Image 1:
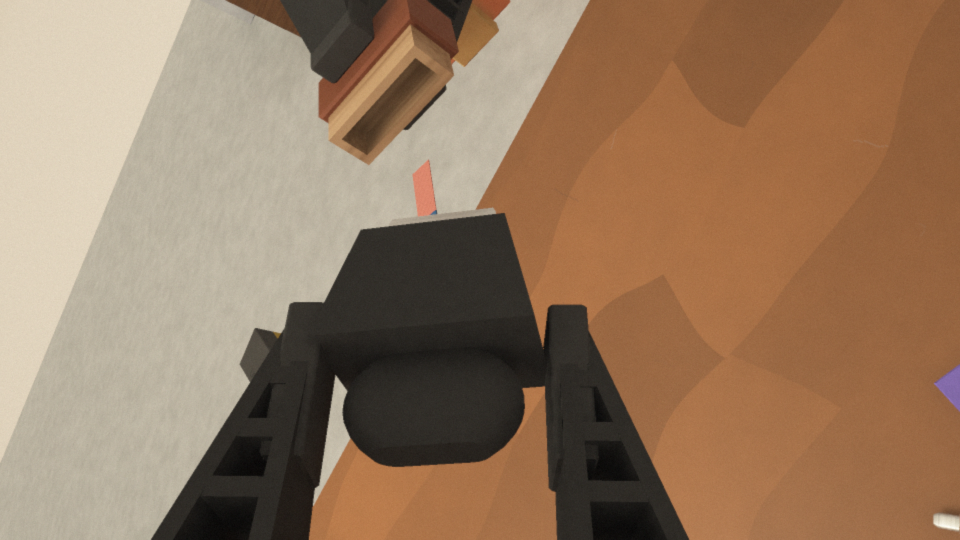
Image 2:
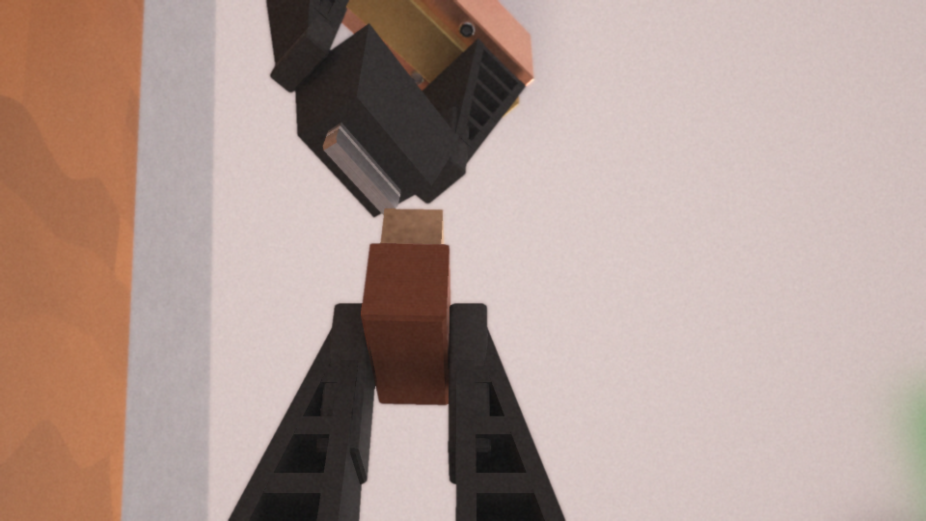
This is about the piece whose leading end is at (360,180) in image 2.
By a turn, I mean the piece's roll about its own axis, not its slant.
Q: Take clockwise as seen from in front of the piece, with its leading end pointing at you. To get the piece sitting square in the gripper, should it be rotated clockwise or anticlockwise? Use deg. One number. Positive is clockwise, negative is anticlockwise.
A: -10.7
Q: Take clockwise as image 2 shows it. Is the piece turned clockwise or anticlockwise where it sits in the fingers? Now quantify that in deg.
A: 10.7° clockwise
